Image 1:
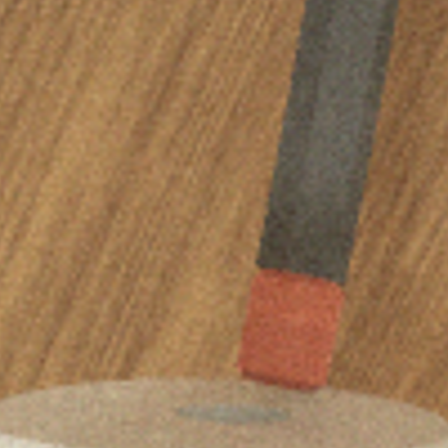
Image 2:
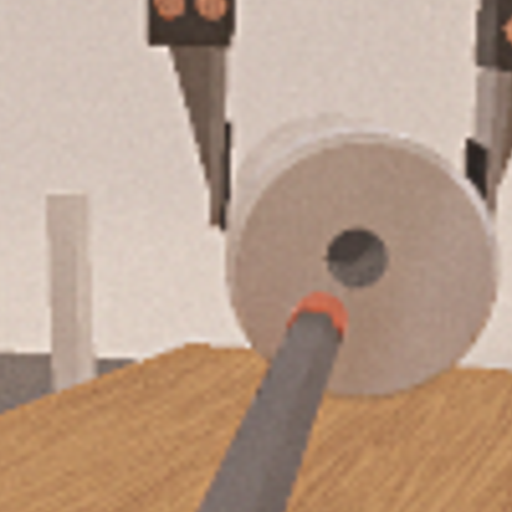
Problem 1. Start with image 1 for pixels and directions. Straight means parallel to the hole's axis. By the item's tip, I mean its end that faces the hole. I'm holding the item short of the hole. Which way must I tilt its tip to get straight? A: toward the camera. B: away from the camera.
B
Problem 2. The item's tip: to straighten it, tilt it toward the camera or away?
Away, by 4°.
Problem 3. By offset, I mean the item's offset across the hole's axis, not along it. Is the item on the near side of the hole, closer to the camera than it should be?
No
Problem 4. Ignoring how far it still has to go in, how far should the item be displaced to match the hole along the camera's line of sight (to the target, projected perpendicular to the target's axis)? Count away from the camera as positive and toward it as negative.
-11.5 mm
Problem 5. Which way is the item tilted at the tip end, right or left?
Left
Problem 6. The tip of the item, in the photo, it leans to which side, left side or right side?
left
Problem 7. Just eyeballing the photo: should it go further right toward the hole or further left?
It should go further left.
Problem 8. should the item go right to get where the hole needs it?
no
